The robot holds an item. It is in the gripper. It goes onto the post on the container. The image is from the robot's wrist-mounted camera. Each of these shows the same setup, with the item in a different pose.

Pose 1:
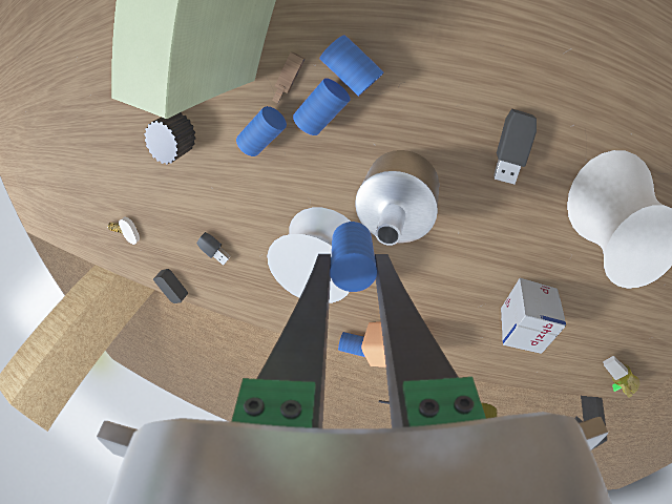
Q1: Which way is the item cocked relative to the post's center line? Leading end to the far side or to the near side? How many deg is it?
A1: Far side, 13°

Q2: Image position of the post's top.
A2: (387, 235)

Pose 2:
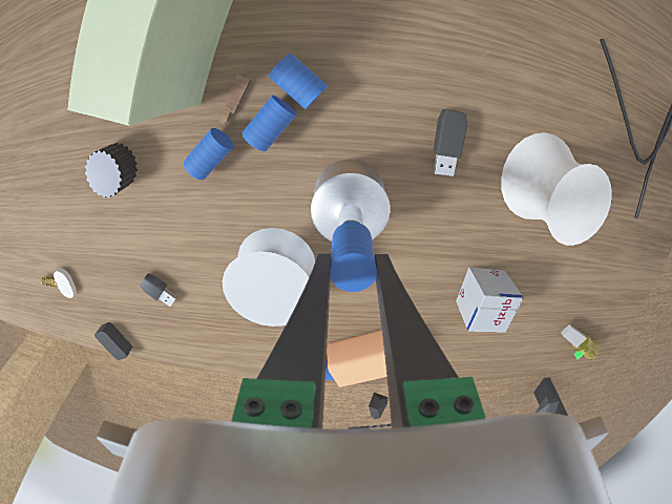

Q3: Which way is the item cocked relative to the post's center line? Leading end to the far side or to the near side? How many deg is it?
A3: 0°

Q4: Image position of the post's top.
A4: (351, 230)

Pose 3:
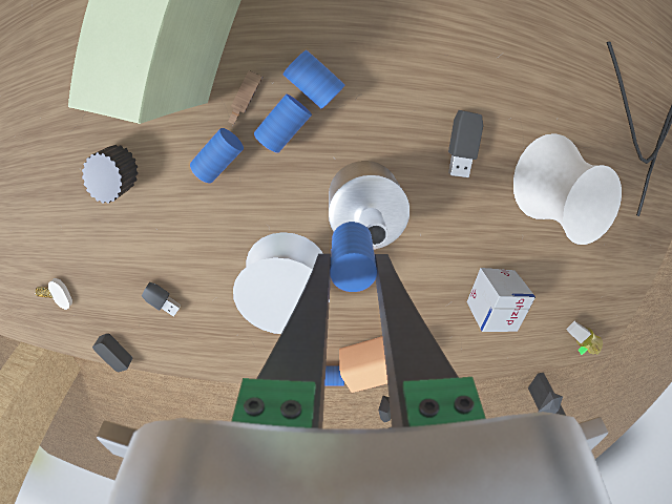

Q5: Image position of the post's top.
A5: (375, 235)

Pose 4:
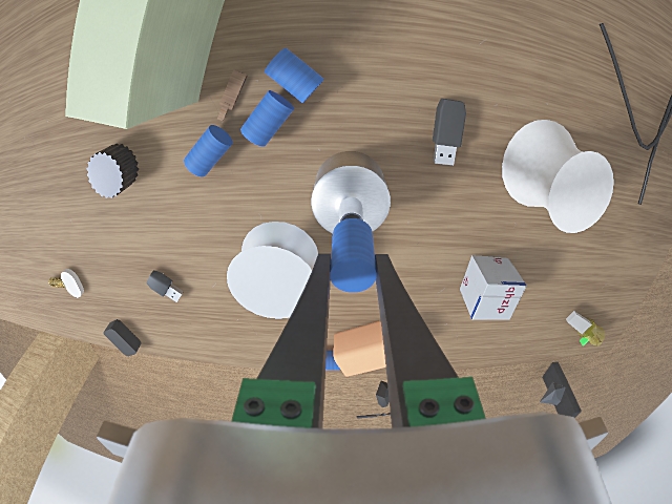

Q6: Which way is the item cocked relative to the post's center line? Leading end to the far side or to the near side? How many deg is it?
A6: Near side, 6°

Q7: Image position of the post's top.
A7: (351, 223)

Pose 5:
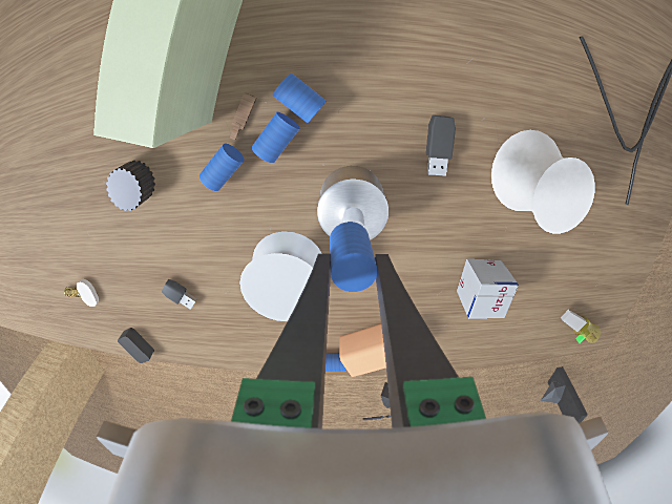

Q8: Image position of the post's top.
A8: (354, 230)

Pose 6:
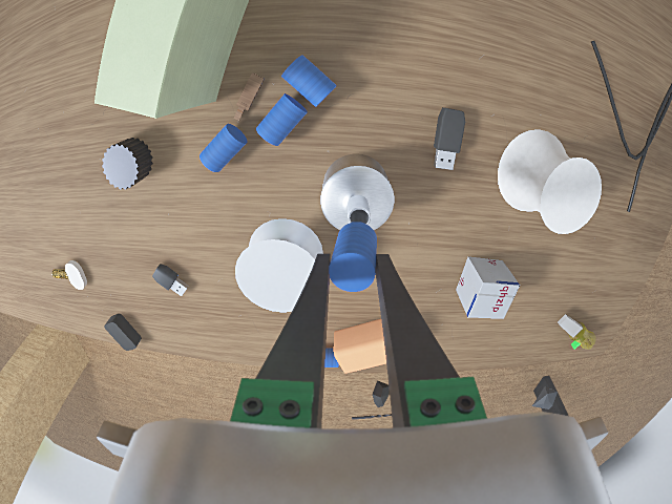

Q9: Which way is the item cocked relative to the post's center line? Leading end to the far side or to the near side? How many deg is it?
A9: Far side, 1°

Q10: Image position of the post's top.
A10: (359, 218)

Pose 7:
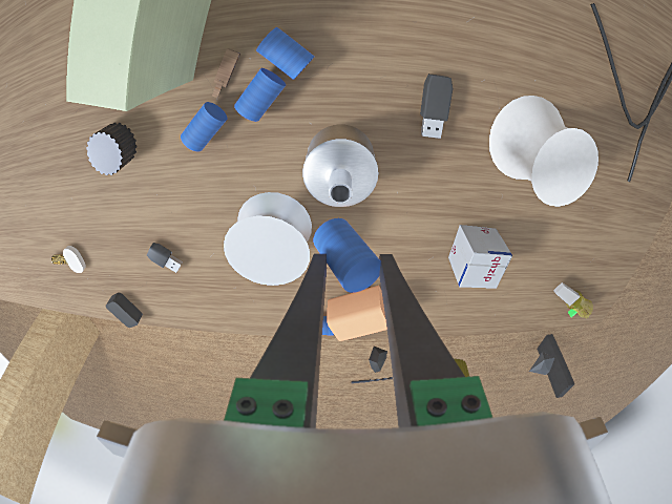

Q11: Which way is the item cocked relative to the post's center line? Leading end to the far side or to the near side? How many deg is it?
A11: Near side, 5°

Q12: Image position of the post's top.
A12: (340, 193)

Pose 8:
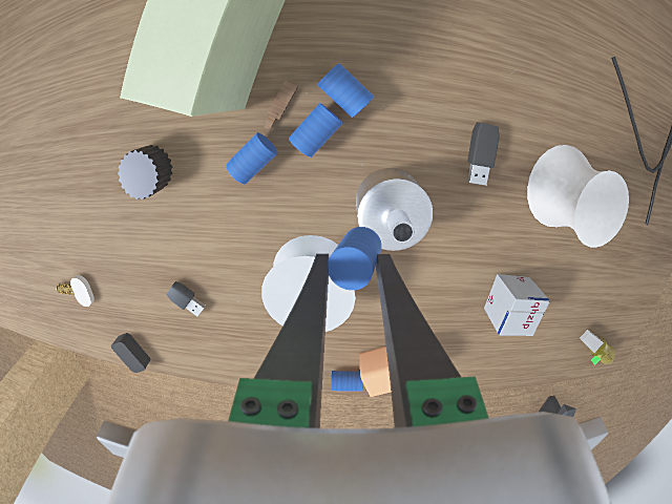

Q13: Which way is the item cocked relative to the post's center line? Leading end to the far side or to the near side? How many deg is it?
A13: Far side, 9°

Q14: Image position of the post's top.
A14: (402, 232)
